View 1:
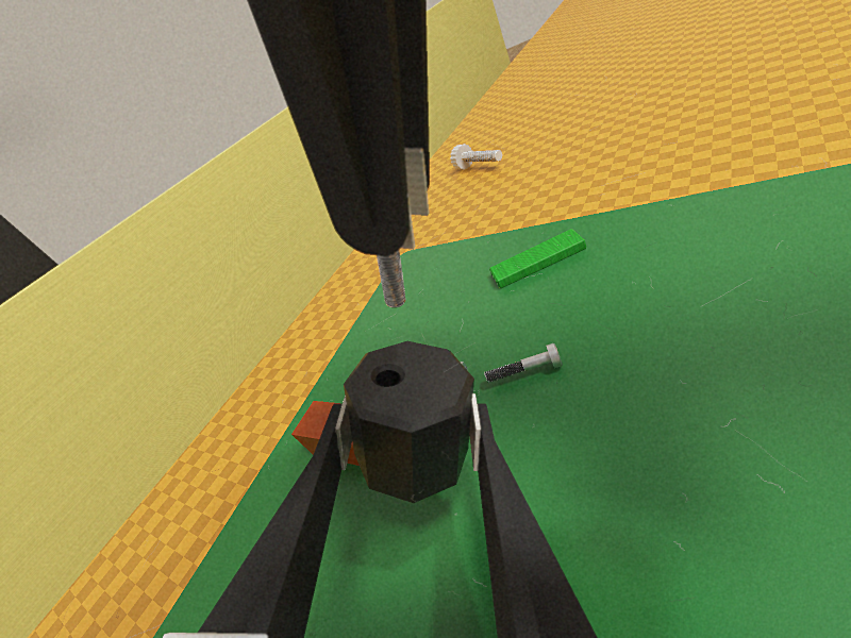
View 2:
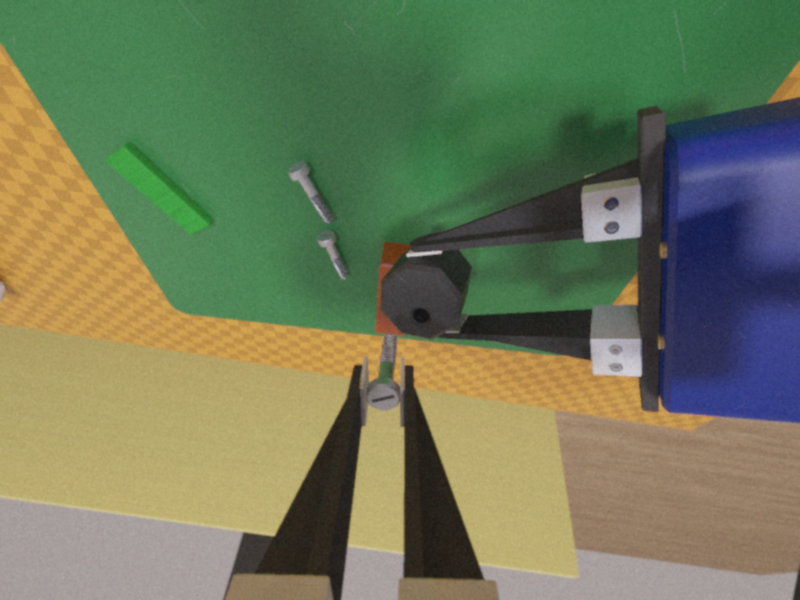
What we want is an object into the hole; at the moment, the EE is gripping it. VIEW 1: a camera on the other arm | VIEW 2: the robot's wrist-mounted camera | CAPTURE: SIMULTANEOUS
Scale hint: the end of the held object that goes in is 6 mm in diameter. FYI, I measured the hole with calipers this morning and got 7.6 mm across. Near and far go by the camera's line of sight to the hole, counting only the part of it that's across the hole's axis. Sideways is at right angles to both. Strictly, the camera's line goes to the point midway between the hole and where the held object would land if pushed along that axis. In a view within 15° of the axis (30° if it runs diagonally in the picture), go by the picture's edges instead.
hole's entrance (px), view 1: (387, 375)
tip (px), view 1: (395, 300)
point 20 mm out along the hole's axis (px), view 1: (383, 319)
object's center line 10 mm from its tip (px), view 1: (391, 274)
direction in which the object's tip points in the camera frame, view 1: [0.07, 0.66, 0.75]
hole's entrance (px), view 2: (420, 317)
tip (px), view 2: (390, 339)
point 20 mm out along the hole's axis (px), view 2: (408, 341)
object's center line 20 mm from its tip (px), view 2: (386, 369)
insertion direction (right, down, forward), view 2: [0.29, -0.47, 0.83]
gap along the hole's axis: 22.1 mm
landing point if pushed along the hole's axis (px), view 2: (405, 313)
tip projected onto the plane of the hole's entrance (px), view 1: (398, 361)

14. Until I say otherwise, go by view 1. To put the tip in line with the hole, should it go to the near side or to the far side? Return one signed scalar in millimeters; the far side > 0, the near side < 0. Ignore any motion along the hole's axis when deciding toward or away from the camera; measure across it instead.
-6.1

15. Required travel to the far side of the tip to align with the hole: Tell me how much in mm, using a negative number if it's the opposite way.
-6.1

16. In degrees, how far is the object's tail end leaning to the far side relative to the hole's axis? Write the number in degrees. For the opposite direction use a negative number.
-13

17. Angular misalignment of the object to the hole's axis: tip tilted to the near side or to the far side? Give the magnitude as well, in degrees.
far side, 13 degrees

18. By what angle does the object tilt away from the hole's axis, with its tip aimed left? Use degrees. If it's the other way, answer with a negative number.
-4

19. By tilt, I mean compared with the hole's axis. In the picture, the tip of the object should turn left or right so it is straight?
left

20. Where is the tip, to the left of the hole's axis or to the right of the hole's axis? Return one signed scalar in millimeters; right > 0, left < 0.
3.5

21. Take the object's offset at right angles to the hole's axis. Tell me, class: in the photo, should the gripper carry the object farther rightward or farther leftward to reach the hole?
It should carry it farther leftward.

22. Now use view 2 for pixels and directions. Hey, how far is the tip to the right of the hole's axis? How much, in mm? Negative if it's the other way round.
-6.8

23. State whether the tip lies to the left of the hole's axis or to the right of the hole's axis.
left
